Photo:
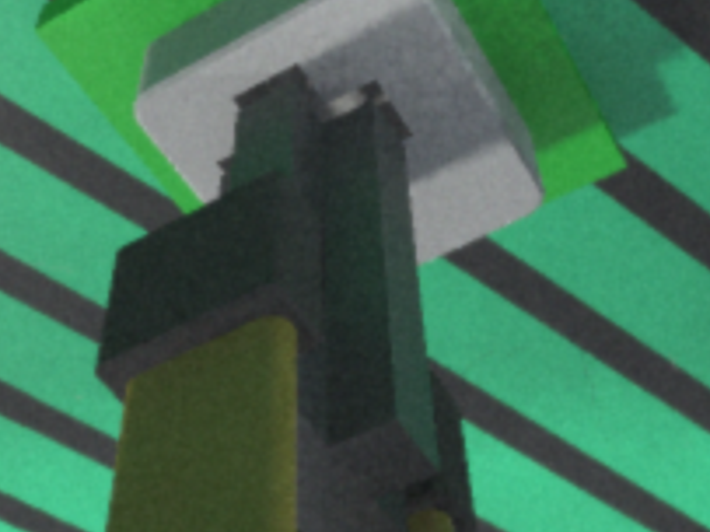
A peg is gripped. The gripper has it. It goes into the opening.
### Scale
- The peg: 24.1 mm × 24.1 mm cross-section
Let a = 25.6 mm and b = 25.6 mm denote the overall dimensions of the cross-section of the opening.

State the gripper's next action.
It's lined up and straight, so slide it straight in.
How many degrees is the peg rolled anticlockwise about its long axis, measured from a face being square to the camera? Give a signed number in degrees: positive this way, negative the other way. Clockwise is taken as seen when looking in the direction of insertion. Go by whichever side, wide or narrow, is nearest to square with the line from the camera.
31
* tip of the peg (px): (311, 161)
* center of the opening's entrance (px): (313, 149)
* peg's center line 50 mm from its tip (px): (312, 430)
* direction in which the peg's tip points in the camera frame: [0.00, -0.62, 0.78]
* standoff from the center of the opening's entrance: 2.8 mm
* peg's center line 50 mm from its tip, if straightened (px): (316, 427)
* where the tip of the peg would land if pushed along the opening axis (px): (311, 150)
